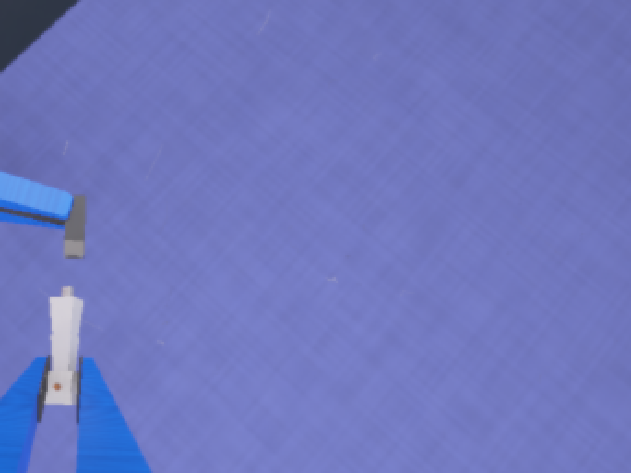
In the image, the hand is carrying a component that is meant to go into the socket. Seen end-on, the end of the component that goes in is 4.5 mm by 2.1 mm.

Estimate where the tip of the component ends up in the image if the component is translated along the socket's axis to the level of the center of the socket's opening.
x=68, y=259
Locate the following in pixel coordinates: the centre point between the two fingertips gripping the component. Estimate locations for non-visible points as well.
x=65, y=366
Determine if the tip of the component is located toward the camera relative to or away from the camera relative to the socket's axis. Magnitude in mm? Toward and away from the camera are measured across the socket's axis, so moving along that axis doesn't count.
Can't tell exactly from this view: probably between 6.0 mm toward and 5.0 mm away. I'd look again from closer, or from another side.
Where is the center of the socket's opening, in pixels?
x=73, y=257
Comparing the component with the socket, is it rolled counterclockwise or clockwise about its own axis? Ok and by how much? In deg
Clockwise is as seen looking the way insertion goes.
Can't tell exactly from this view: somewhere between 30° clockwise and 42° counterclockwise. I'd look again from closer, or from another side.
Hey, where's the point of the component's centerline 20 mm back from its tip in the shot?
x=65, y=341
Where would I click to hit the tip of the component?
x=67, y=287
